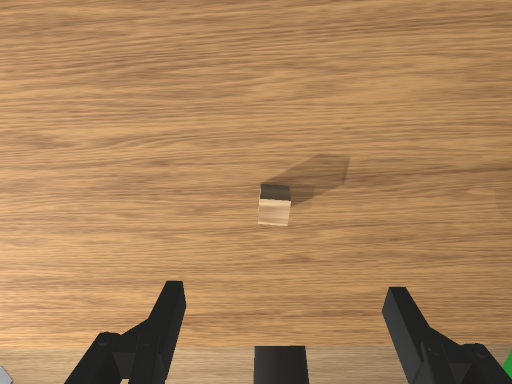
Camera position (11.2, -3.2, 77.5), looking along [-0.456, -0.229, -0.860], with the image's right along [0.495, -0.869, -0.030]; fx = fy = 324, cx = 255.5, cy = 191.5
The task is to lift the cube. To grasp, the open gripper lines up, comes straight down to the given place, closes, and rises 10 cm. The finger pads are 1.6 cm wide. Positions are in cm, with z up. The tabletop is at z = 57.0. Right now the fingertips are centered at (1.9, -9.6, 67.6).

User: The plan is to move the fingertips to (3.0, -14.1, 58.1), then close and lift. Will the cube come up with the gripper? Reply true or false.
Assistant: false
